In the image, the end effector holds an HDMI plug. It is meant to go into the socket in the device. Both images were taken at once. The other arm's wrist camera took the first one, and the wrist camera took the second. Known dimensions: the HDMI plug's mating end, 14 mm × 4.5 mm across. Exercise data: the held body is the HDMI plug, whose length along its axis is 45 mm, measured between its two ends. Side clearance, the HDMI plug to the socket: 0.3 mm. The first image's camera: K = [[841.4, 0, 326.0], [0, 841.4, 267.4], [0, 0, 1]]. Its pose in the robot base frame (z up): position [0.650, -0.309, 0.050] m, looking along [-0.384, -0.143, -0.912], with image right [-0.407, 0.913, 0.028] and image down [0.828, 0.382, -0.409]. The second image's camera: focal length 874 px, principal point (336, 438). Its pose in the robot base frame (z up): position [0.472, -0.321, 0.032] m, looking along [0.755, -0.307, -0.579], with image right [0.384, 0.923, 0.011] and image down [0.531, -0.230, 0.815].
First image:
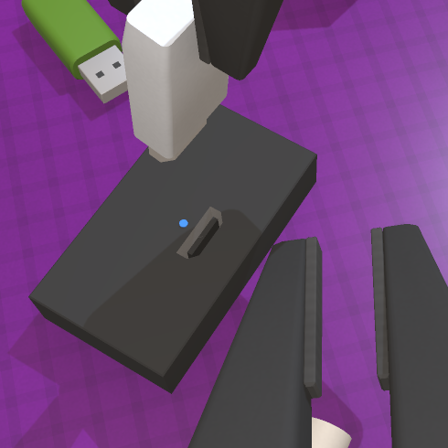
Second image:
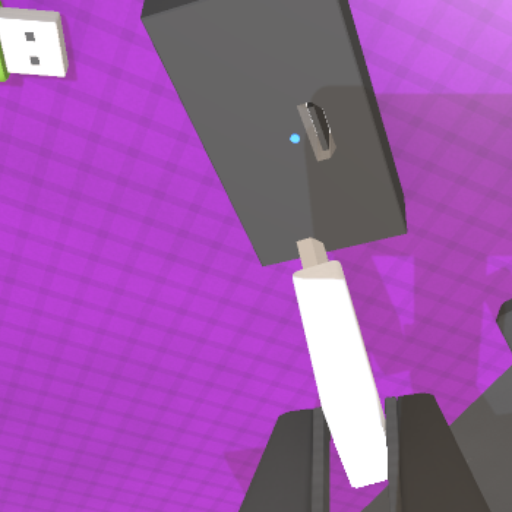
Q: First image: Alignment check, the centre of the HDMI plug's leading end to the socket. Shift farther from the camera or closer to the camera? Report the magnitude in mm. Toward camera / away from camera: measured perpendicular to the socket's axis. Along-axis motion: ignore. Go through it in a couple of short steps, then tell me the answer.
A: The first image: leading end at (181, 135), socket at (202, 234)
The second image: leading end at (317, 264), socket at (318, 131)
Let g be the gap along the axis, d the offset away from the first image's camera, and s the offset to the right in the first image
s ≈ 0.5 mm
In the first image it looks 19.4 mm out along the axis: 0.46 g + 0.89 d = 19.4
In the second image it looks 23.4 mm out along the axis: 0.58 g - 0.37 d - 0.73 s = 23.4
Solving: g = 41.3 mm, d = 0.5 mm
Final answer: closer, 0.5 mm
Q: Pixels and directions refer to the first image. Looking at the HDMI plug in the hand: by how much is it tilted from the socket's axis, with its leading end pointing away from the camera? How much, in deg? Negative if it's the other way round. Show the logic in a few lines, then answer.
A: Leading end at (181, 135)
30 mm back along its center line: (180, 53)
If it were straight, that would be at (157, 32)
The difference has a component of 22.5 px closer to the camera
At about 5.0 px/mm, that's 22.5 / 5.0 = 4.5 mm
Its back end leans asin(4.5 / 30) = 9° that way, so its leading end points farther from the camera
Final answer: 9
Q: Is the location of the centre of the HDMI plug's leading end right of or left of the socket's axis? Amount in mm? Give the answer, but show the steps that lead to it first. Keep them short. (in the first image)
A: Leading end at (181, 135), socket at (202, 234)
Gap along the axis ≈ 41.6 mm
Pushed straight in, it lands at (204, 231)
Its miss has a component of 2.3 px right
Scale that way ≈ 4.23 px/mm
Offset = 2.3 / 4.23 = 0.5 mm
Final answer: right, 0.5 mm
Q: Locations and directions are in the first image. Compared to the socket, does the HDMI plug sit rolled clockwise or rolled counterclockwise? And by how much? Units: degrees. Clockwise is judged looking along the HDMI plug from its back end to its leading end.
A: clockwise, 4°
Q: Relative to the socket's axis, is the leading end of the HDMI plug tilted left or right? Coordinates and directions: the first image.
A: left
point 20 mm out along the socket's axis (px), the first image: (192, 192)
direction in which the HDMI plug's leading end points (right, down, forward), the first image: [-0.16, 0.29, 0.94]
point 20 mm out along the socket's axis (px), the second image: (318, 192)
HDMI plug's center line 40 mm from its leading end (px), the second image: (360, 434)
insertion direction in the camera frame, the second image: [-0.01, -0.82, 0.58]
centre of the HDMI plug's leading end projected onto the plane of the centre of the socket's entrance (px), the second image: (317, 128)
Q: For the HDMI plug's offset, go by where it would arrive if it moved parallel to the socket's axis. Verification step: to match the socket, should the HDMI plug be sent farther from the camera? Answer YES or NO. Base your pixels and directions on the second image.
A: YES
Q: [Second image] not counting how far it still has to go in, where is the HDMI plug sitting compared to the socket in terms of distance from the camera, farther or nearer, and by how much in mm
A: nearer, 0.7 mm
